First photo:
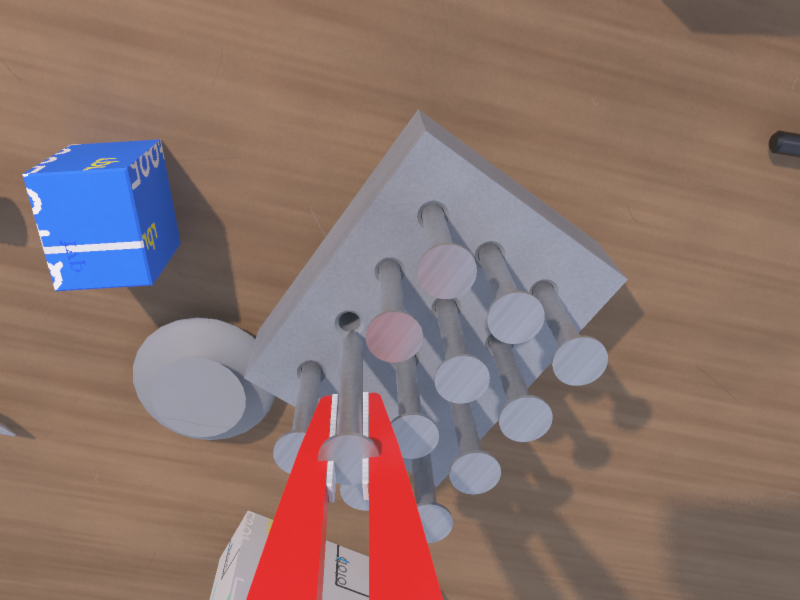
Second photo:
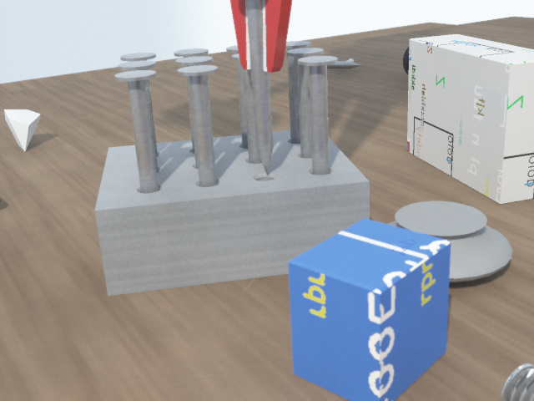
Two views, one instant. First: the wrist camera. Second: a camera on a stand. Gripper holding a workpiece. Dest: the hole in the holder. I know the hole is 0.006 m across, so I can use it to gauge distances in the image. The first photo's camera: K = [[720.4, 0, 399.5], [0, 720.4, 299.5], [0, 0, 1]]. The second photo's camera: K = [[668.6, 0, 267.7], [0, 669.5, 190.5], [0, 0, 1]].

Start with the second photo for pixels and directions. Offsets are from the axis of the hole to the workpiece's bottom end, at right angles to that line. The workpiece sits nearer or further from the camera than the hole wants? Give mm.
Further, 1.6 mm.
